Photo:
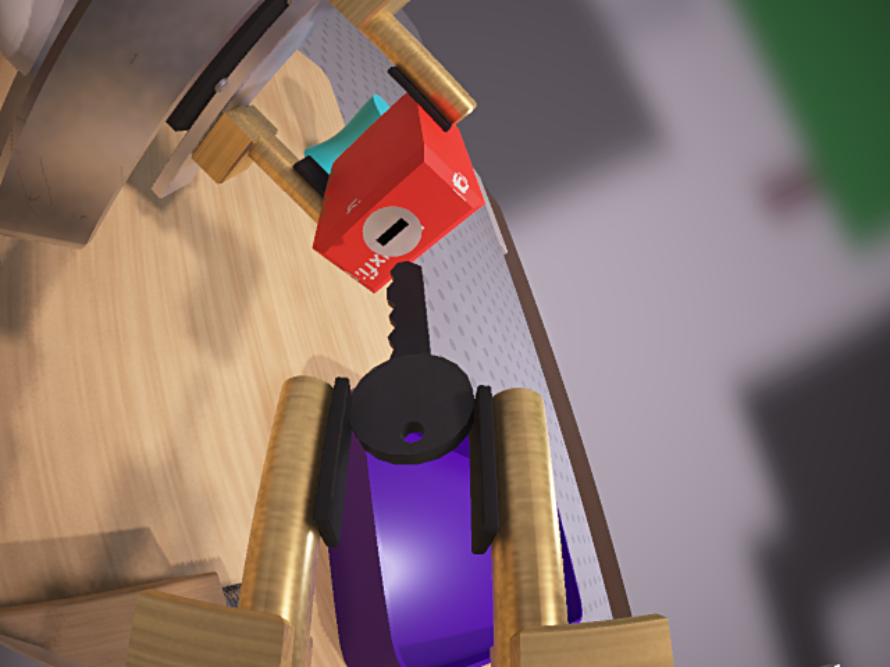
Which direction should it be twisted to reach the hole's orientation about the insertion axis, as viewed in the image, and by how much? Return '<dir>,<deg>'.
counterclockwise,34.7
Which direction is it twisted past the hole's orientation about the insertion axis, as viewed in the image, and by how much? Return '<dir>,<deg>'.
clockwise,34.7
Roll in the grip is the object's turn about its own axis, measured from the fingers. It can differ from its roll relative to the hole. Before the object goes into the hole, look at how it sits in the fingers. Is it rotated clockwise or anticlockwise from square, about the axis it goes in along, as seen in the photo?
It's rotated anticlockwise from square.
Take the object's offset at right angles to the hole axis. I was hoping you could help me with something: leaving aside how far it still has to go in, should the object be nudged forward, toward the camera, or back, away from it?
forward
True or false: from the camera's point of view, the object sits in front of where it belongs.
False
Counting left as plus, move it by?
2.4 mm
